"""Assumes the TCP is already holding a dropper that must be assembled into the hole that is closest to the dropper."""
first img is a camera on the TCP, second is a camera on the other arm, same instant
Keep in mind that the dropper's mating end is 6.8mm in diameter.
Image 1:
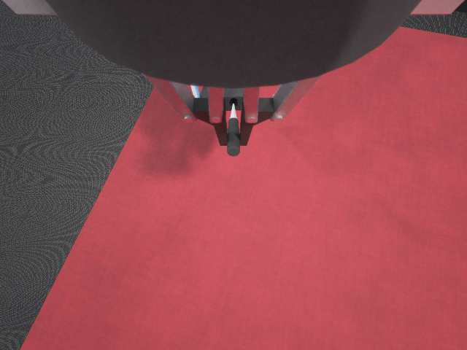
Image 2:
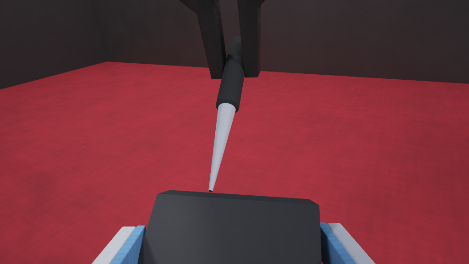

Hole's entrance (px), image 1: (233, 102)
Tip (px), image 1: (233, 104)
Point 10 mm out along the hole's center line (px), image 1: (233, 107)
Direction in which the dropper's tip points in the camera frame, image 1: [0.00, -0.73, 0.68]
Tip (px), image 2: (210, 191)
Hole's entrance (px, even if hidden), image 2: (207, 199)
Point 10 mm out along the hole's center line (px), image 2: (213, 170)
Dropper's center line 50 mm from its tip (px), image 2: (232, 79)
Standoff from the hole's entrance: 2.9 mm
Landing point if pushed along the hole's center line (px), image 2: (208, 199)
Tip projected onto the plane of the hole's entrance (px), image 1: (233, 102)

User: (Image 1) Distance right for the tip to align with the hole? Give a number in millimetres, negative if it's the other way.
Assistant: 0.3

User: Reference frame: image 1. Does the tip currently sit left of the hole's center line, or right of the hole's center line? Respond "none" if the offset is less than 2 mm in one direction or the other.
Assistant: none

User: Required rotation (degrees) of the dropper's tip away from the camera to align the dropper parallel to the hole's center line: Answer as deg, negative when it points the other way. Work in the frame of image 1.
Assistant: 0

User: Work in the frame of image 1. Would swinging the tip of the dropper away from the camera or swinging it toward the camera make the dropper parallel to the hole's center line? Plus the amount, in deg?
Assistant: 0 deg

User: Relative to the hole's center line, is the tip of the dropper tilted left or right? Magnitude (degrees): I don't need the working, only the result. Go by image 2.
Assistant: 0 deg
